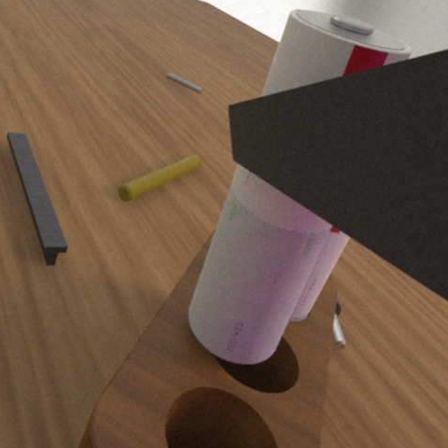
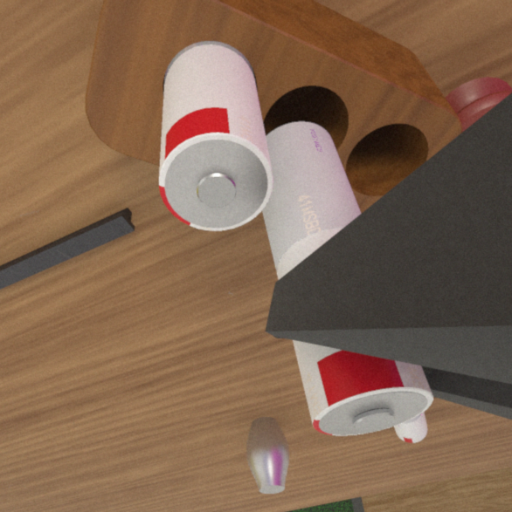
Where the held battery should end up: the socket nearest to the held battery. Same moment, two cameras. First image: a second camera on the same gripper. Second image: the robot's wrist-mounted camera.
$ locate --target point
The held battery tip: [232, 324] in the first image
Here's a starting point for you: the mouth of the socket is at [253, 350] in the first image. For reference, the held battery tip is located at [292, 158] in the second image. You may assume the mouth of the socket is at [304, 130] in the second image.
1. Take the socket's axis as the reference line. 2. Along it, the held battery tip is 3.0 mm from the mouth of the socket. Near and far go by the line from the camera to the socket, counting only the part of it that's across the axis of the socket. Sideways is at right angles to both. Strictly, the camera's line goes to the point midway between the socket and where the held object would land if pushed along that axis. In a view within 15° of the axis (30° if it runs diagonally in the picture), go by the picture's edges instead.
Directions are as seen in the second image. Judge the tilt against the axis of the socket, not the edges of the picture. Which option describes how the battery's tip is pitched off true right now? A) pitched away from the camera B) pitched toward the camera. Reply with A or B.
B

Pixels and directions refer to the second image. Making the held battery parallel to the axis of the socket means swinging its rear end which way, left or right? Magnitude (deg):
2 degrees left

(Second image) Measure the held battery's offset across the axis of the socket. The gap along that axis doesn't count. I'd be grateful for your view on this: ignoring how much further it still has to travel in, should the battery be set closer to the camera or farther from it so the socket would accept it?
closer

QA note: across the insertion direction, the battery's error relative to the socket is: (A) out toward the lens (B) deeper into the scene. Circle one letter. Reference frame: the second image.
B
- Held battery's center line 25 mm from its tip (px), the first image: [267, 237]
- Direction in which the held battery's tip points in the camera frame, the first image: [-0.25, 0.88, 0.41]
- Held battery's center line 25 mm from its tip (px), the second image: [314, 229]
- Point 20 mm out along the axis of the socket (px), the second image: [318, 177]
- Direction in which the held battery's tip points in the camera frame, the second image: [-0.13, -0.84, 0.53]
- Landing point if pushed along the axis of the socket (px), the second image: [290, 151]
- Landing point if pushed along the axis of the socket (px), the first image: [228, 334]

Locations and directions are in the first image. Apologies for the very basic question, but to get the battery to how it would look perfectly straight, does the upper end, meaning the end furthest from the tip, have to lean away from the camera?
Yes

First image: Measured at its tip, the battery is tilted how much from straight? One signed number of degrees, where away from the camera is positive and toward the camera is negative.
+6°

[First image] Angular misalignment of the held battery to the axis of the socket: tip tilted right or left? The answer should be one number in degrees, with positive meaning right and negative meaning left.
3

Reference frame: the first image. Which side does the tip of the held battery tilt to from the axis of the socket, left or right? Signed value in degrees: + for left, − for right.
-3
